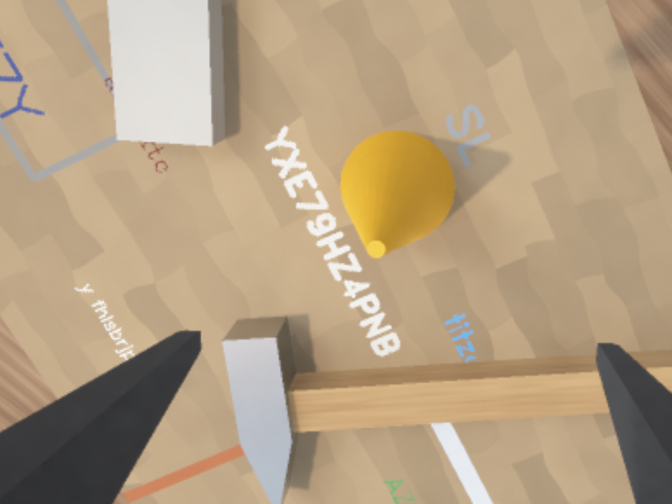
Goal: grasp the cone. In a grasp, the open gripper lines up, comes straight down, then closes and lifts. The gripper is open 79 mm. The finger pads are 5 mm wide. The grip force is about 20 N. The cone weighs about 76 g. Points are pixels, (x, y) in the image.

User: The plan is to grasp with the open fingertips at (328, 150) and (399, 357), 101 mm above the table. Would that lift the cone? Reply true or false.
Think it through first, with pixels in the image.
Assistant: Way in: clear.
Between the pads: nothing. They close 5 mm short of it.
Answer: false
